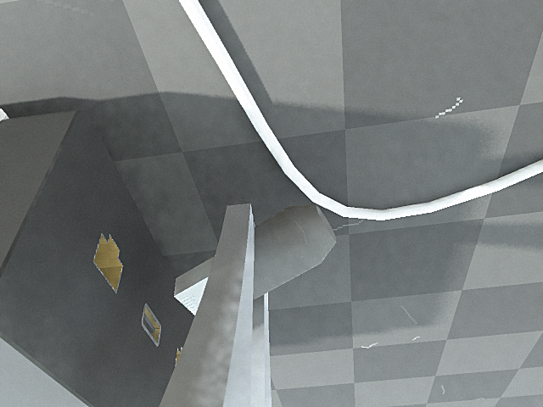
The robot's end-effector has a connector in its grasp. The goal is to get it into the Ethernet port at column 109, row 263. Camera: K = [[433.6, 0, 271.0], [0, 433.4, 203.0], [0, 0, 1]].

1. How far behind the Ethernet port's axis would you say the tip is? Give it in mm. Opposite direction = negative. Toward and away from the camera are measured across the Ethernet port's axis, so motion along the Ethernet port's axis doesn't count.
18
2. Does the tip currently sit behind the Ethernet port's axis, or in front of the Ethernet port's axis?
behind
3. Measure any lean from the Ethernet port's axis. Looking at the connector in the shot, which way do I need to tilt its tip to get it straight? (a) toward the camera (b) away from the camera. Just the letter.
a
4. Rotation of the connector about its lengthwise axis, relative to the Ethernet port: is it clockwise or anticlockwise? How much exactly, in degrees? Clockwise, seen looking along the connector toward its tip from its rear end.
clockwise, 12.0°
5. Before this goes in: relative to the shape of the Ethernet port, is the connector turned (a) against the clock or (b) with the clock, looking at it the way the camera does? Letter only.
b
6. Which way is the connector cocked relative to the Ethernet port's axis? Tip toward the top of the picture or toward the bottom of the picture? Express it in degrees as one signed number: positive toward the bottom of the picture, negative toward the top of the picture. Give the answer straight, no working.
22.2
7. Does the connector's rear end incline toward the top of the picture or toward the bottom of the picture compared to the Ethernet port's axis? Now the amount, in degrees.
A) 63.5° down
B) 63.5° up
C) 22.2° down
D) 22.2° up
D
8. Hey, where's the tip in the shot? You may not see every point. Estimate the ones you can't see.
[188, 300]
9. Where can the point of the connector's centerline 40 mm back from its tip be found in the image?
[319, 226]
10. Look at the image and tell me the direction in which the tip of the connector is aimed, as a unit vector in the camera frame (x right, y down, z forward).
[-0.84, 0.50, 0.20]
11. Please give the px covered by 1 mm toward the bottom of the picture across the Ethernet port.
4.4
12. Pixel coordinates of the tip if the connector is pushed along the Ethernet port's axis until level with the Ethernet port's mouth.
[141, 304]
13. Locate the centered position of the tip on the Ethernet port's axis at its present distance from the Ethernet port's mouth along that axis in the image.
[163, 258]
